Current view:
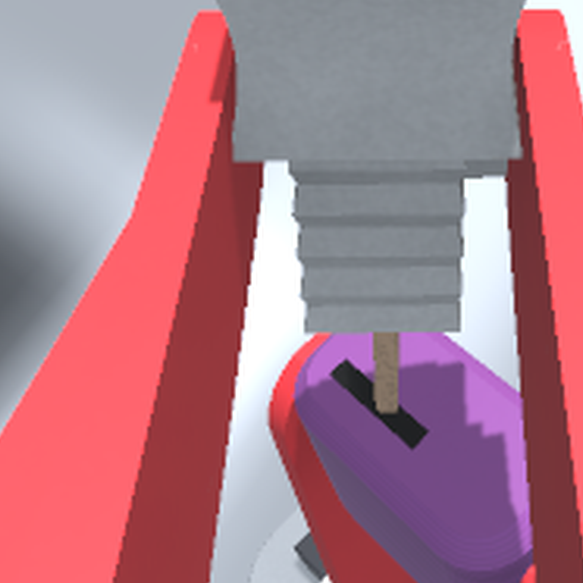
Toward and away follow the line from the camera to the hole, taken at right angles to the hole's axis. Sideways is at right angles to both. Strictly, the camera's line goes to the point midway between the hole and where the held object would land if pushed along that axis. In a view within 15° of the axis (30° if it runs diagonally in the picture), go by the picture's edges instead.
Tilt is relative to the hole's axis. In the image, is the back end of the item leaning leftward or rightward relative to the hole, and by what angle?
Rightward, 12°
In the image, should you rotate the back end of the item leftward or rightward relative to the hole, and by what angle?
Leftward, 12°
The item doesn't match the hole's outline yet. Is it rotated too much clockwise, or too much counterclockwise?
It's rotated too much clockwise.
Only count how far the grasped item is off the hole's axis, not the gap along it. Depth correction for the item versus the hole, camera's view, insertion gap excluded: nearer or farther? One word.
farther
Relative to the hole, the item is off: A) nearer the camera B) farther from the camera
A
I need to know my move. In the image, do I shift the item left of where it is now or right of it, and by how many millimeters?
Left of it, 3 mm
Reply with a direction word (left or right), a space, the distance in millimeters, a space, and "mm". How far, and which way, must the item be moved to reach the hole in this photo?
left 3 mm
